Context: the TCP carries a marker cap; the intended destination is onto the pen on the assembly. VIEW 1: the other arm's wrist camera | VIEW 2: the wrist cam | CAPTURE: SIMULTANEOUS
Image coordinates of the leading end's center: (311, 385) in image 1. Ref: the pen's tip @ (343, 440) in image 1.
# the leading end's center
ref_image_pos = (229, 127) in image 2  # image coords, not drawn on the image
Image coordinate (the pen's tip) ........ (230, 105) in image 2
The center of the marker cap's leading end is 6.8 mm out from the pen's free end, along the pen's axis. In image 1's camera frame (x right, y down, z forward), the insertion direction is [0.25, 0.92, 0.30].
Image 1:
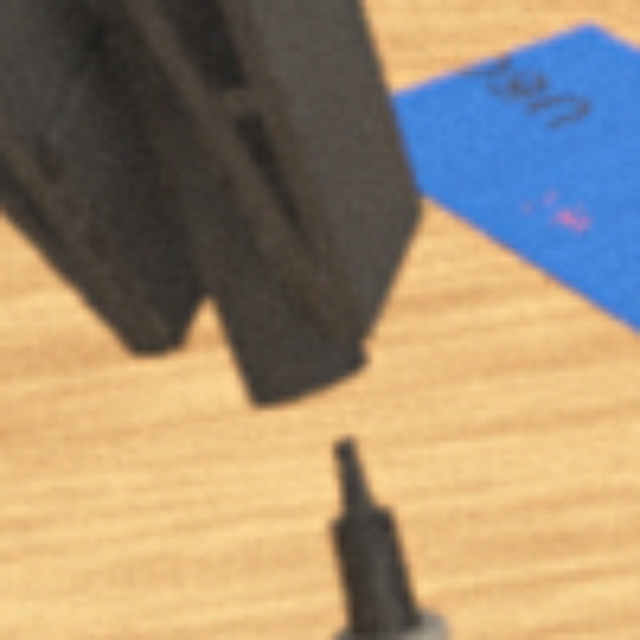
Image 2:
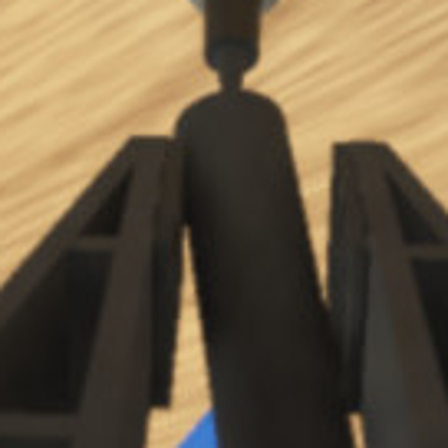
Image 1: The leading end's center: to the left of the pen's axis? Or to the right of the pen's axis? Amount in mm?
Left, 2 mm
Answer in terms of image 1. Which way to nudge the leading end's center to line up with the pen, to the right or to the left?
Right
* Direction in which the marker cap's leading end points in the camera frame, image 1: [0.37, 0.90, 0.21]
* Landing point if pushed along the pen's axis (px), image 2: (230, 83)
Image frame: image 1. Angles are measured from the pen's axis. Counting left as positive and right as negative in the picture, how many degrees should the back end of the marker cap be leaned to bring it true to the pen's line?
-8°
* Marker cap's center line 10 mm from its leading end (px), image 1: (274, 288)
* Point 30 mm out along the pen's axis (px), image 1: (275, 139)
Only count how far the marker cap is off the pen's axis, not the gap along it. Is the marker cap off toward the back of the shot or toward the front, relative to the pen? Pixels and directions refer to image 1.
Toward the front
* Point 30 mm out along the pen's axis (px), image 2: (223, 322)
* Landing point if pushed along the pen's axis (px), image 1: (326, 452)
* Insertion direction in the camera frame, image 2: [0.01, -0.74, 0.67]
